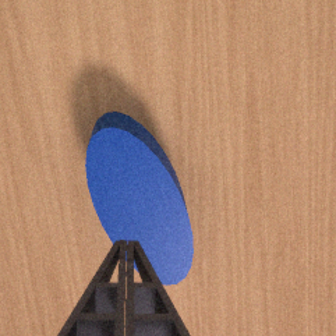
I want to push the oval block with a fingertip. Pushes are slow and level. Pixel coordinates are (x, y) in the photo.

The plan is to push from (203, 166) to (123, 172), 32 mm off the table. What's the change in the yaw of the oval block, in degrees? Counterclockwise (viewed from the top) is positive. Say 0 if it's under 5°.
30
